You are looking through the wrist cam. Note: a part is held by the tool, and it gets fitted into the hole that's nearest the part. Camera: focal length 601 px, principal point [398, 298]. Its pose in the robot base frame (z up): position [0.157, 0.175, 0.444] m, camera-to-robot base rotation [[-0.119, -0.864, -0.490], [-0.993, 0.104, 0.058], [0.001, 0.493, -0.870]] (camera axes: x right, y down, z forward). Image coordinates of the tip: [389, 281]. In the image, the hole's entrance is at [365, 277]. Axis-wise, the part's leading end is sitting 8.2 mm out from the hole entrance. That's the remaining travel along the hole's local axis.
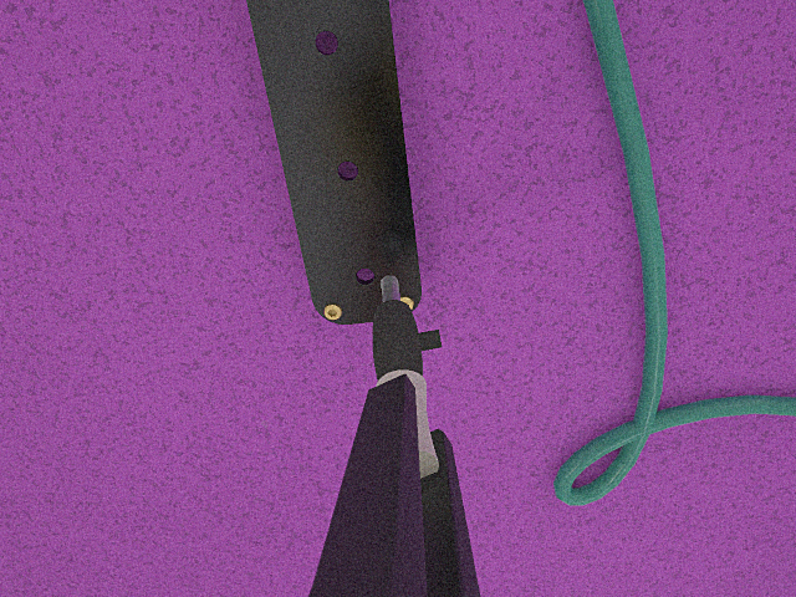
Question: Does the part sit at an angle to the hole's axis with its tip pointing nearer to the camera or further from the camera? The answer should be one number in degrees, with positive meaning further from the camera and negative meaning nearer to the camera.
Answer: -10
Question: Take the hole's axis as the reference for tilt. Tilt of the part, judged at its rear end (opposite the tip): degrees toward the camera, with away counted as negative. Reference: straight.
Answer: -10°
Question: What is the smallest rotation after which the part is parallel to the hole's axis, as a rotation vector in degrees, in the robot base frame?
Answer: [-3, 11, 0]
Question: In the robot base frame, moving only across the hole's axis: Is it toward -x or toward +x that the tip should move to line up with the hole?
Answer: -x
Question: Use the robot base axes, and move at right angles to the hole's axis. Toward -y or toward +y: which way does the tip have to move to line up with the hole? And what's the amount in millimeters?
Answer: +y, 7.4 mm
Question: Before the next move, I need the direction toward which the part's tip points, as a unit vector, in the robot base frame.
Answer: [0.19, 0.06, -0.98]
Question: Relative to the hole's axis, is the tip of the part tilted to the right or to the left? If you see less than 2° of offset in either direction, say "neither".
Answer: Left
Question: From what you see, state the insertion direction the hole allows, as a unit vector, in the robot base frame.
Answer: [0.00, 0.00, -1.00]
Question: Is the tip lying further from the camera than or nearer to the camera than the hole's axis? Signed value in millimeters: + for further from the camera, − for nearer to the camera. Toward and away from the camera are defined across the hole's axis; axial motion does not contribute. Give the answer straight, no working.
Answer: -3.4
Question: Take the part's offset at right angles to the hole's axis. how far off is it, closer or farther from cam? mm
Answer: closer, 3.4 mm
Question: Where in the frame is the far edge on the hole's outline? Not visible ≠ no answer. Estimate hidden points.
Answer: [364, 285]
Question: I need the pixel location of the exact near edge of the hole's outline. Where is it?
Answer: [365, 268]
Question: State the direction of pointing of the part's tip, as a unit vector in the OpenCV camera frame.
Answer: [-0.08, -0.64, 0.76]
